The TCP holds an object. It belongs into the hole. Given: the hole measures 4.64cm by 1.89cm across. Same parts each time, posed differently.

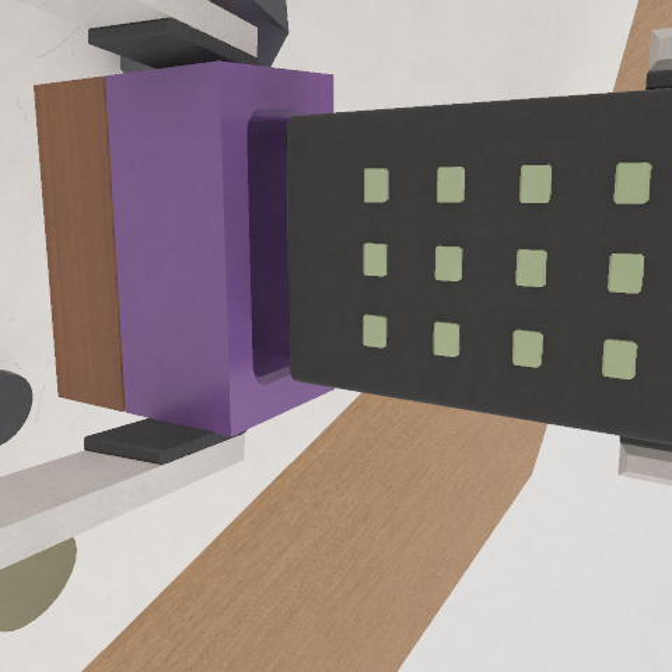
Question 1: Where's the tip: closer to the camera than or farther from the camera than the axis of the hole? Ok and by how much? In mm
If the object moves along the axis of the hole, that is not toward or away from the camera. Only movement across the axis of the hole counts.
0.0 mm
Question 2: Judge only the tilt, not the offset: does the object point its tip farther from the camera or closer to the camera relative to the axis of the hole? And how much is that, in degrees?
0°
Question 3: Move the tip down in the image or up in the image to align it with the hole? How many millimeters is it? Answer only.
0.0 mm
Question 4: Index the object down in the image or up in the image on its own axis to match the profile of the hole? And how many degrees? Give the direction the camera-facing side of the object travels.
0°
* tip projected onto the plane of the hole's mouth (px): [284, 247]

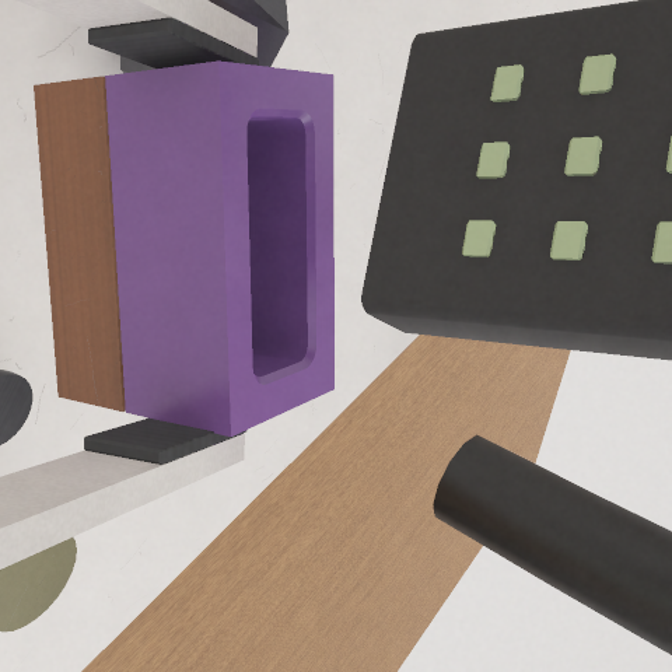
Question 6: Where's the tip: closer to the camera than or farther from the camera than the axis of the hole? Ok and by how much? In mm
0.4 mm closer
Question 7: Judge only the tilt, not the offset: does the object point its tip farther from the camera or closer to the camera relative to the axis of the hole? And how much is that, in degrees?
1° farther
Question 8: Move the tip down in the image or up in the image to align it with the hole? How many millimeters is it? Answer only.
10.7 mm down
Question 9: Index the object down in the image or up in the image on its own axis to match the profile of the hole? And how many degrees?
23° down
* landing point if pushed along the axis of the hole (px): [285, 187]

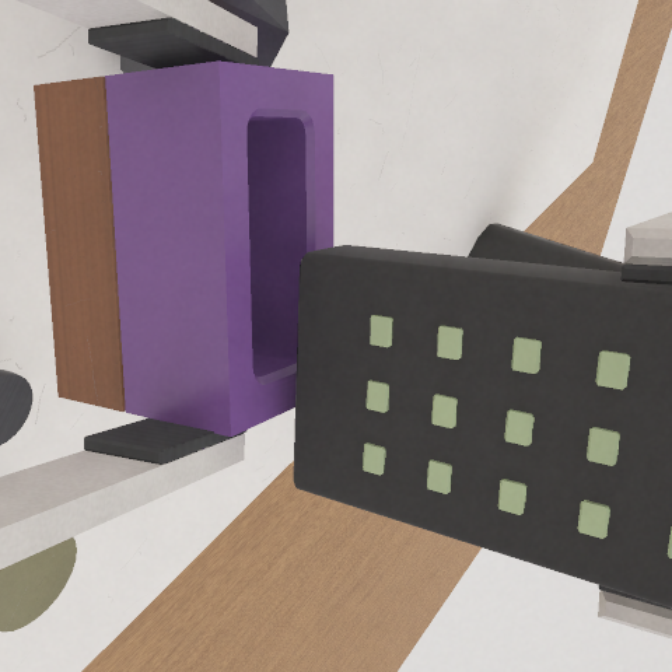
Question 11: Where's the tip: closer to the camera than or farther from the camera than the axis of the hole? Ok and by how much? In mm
10.8 mm farther
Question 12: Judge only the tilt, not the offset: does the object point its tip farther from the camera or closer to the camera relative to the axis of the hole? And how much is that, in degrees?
1° closer
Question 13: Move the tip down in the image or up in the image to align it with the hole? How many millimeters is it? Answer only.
21.5 mm up
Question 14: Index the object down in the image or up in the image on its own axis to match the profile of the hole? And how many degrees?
0°
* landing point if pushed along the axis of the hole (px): [303, 364]

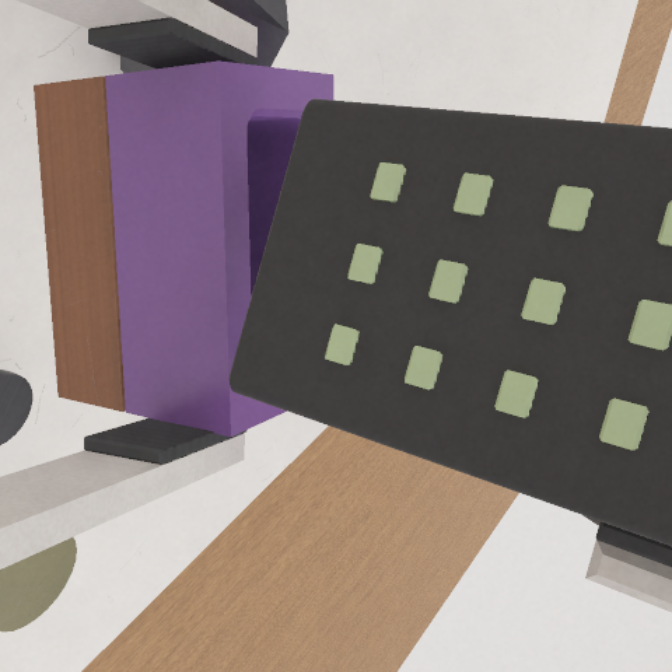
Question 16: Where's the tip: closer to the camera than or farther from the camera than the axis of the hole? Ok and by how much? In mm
16.3 mm closer
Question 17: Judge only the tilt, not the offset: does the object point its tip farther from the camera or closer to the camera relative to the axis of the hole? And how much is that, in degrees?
1° closer
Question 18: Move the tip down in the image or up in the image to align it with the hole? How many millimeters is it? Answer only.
1.3 mm up
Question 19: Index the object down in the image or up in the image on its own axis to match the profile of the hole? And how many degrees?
19° down
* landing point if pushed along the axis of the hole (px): [229, 252]

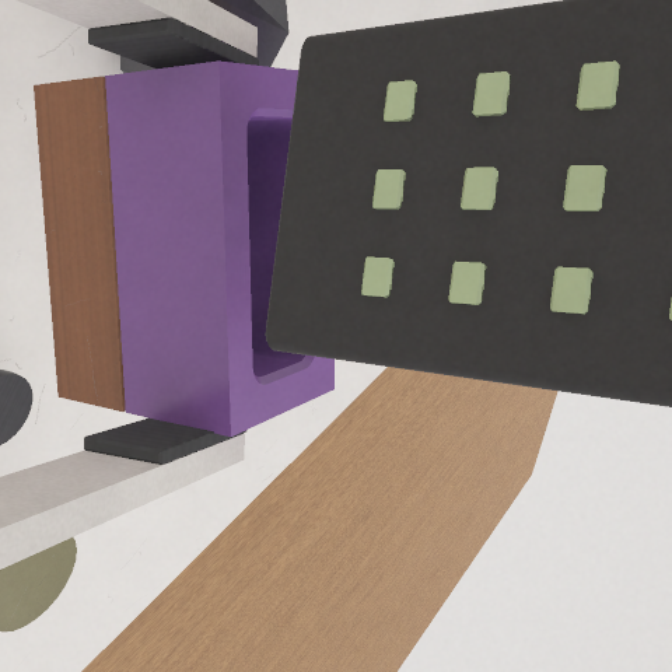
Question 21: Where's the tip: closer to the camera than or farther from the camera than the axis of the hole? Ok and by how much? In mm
17.8 mm closer
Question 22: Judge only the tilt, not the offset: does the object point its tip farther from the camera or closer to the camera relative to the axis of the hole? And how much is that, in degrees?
0°
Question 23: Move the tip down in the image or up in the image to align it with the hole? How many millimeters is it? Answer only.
7.5 mm down
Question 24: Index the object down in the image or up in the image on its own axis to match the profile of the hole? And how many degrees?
15° down
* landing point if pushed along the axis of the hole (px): [225, 202]

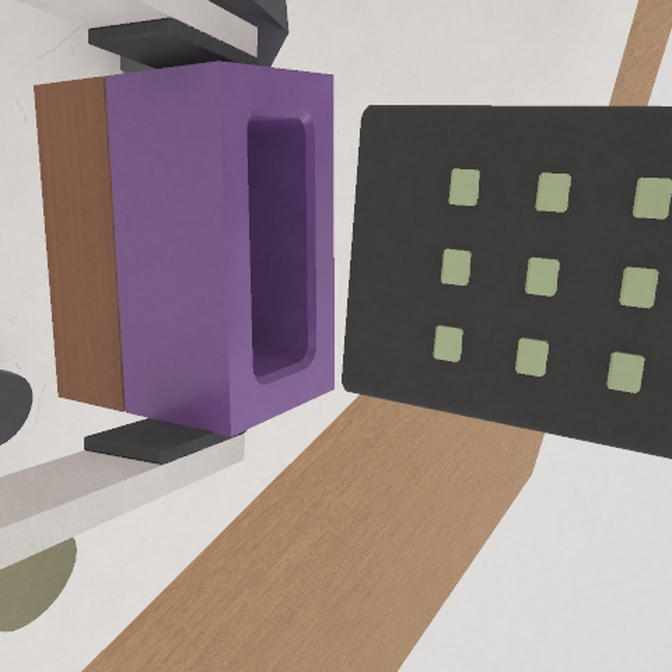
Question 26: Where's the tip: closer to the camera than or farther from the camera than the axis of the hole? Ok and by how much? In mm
2.6 mm closer
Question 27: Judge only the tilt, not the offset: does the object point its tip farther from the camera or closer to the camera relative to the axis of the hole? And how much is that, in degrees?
6° closer
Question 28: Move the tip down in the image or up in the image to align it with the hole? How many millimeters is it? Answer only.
0.2 mm down
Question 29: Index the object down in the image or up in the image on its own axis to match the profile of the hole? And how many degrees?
2° down
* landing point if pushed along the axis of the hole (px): [276, 245]

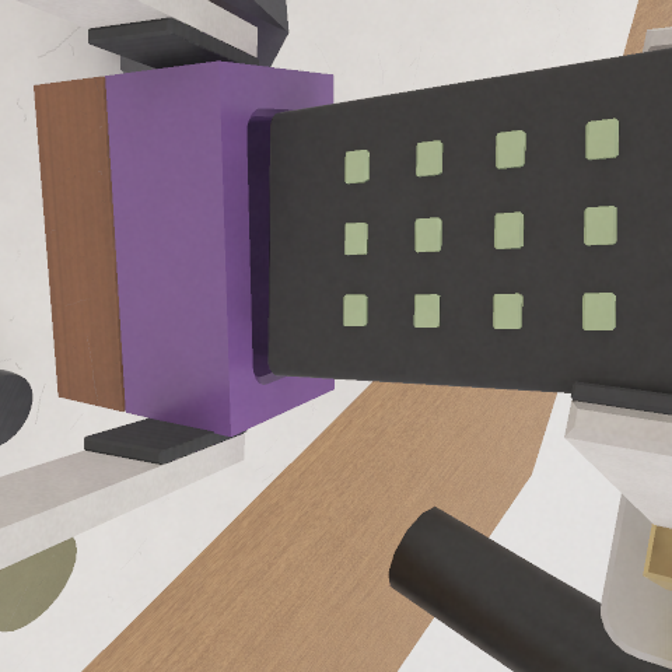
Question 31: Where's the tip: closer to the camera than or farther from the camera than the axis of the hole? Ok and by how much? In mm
0.0 mm
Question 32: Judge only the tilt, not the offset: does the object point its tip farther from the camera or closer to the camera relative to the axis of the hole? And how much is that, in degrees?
2° closer
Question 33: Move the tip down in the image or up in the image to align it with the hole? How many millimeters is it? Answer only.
0.1 mm down
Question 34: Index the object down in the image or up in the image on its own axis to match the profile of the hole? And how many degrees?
10° down
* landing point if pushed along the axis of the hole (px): [284, 247]

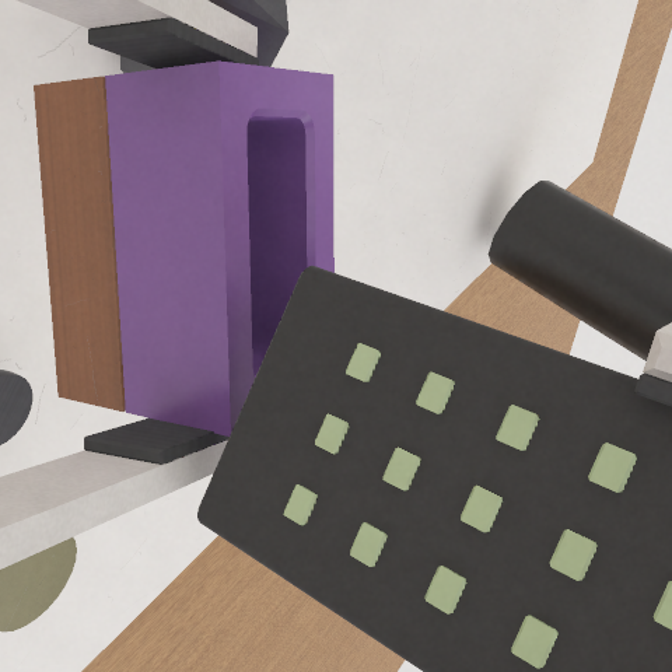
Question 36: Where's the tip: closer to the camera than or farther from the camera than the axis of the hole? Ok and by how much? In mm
9.0 mm closer
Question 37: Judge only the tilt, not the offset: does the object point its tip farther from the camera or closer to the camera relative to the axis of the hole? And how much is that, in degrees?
2° farther
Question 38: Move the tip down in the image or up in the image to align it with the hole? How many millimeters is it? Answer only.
26.9 mm up
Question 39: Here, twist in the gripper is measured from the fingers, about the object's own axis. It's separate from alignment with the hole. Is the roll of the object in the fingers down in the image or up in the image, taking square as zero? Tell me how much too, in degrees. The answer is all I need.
24° up
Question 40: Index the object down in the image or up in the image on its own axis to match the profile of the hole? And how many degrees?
24° down
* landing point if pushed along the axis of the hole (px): [238, 393]
